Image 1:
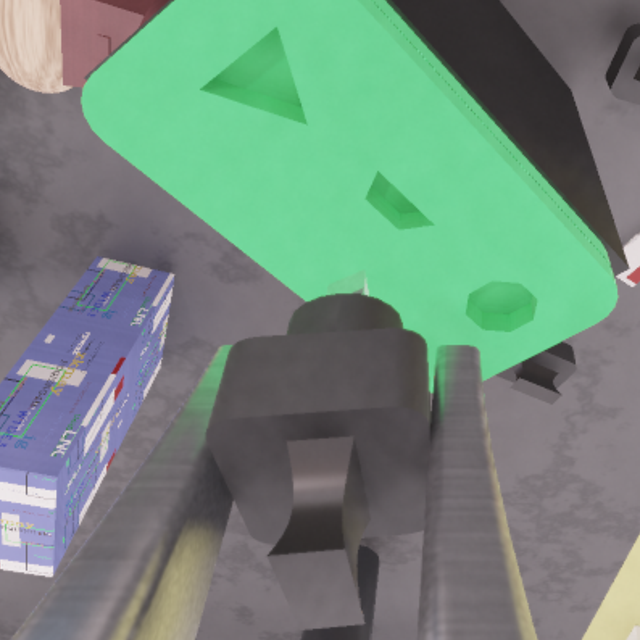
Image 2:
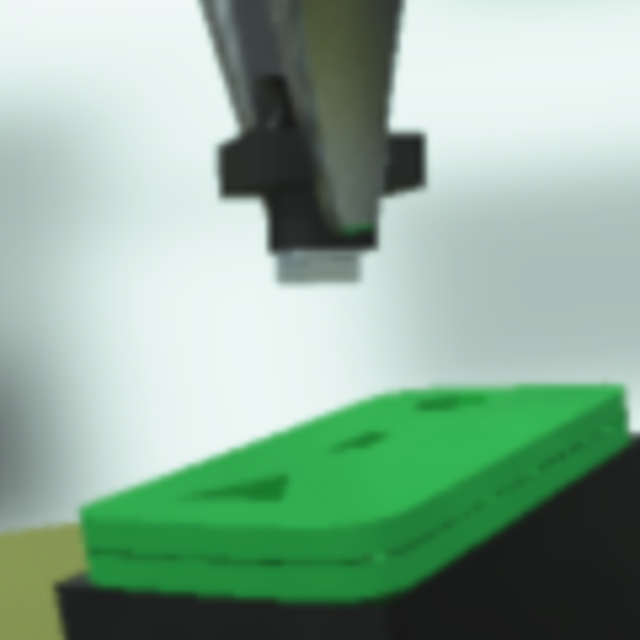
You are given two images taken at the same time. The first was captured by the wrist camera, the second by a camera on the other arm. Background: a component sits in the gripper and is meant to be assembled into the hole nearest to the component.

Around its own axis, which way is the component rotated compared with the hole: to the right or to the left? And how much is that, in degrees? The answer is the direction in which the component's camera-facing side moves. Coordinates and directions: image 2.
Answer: 38° left
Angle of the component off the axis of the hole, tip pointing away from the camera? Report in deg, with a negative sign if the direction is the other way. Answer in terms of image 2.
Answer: -6
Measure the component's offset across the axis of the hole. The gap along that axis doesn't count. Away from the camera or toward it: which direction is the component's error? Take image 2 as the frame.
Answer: Toward the camera.
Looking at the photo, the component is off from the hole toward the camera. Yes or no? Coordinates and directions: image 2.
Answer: Yes
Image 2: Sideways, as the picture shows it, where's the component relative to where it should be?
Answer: Too far left
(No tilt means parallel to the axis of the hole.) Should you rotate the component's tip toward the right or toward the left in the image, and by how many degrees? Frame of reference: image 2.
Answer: Toward the right, 4°
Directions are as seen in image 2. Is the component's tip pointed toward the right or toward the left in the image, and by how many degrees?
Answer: Toward the left, 4°
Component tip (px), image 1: (351, 302)
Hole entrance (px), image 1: (394, 206)
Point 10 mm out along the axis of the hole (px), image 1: (389, 239)
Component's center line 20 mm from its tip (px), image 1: (337, 430)
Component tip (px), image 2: (324, 284)
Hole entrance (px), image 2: (363, 441)
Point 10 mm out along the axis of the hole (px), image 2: (357, 388)
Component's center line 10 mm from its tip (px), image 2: (322, 229)
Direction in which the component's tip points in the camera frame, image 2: [0.05, 1.00, -0.04]
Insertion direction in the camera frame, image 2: [0.09, 0.99, 0.07]
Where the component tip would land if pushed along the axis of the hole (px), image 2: (344, 448)
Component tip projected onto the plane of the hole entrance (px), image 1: (376, 186)
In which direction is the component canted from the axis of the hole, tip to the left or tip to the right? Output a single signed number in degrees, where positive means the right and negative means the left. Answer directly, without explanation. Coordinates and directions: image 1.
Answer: -5
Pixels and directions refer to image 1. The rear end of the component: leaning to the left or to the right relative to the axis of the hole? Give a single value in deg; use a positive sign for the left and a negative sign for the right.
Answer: -5
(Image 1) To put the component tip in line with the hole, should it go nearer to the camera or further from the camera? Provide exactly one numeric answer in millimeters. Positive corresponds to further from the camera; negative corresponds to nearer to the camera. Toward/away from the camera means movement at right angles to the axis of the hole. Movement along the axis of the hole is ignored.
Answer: 4.5
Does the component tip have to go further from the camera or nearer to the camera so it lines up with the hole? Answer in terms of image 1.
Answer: Further
